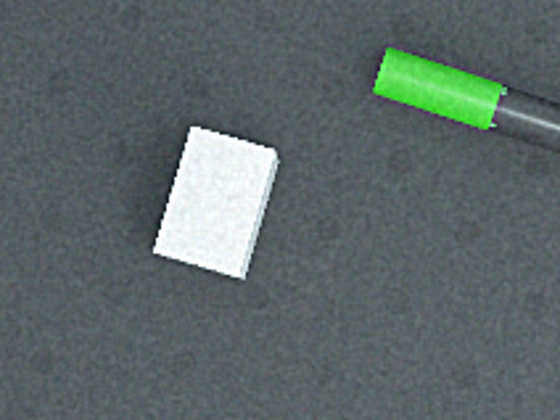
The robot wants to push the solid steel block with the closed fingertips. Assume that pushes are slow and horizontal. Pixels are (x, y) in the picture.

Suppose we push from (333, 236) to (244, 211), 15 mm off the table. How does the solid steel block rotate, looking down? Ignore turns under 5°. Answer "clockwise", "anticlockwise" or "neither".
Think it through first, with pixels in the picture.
In the picture, it goes mostly left.
The center of mass is at (218, 205).
The push's line passes through the center of mass.
Pushing left, through the center of mass, slides it with almost no turn.
Answer: neither
